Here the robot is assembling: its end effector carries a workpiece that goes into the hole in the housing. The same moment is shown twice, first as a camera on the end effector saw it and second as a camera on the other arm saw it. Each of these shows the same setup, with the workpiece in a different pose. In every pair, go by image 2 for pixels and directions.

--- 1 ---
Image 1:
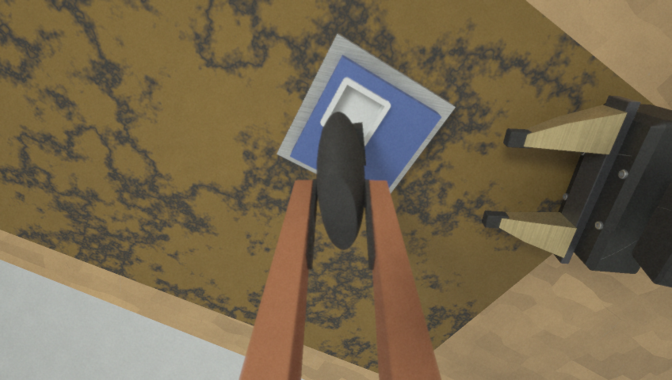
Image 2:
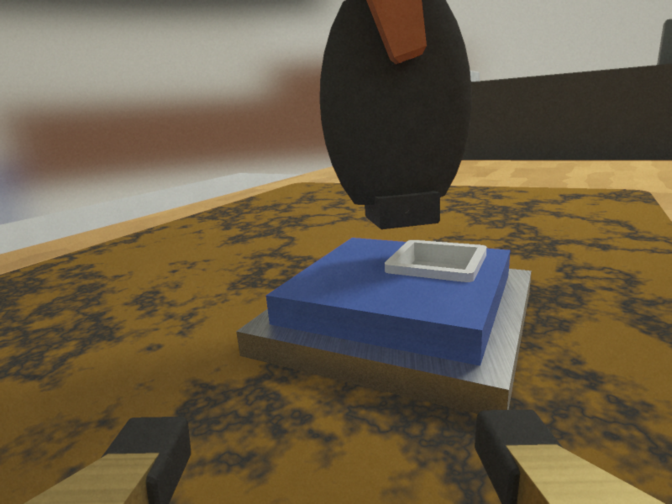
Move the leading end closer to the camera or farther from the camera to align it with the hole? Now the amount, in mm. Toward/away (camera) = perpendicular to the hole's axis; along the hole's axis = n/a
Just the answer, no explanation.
Closer, 3 mm
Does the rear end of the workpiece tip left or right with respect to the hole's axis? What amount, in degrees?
Left, 1°

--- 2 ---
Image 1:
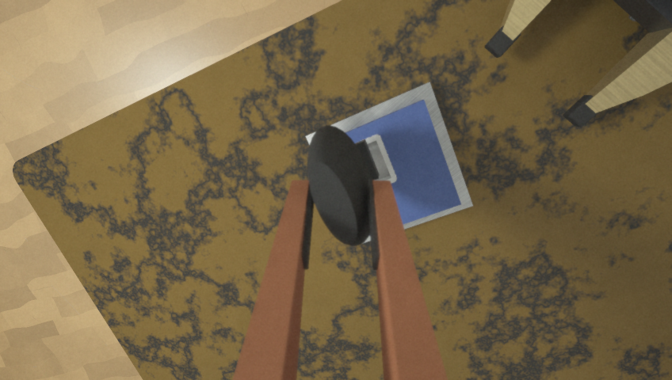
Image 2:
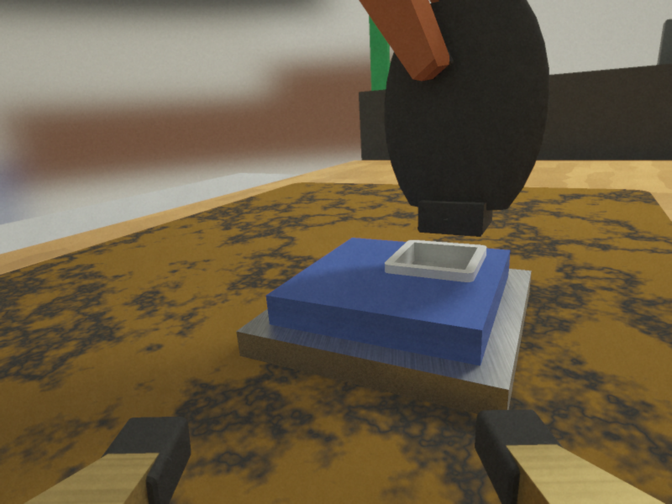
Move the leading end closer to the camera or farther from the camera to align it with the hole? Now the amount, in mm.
Closer, 2 mm
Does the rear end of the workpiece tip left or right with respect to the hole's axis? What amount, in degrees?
Right, 1°
